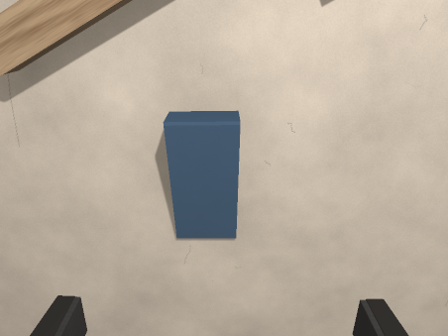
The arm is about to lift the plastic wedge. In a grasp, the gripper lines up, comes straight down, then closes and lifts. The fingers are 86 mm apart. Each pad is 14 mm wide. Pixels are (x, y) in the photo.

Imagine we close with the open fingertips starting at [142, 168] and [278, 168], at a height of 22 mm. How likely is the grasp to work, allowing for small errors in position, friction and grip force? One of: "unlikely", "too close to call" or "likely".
too close to call
